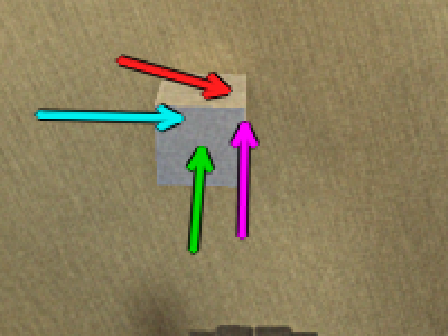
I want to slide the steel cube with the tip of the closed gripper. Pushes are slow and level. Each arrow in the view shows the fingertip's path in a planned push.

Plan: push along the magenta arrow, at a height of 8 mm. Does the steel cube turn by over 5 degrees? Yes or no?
Yes
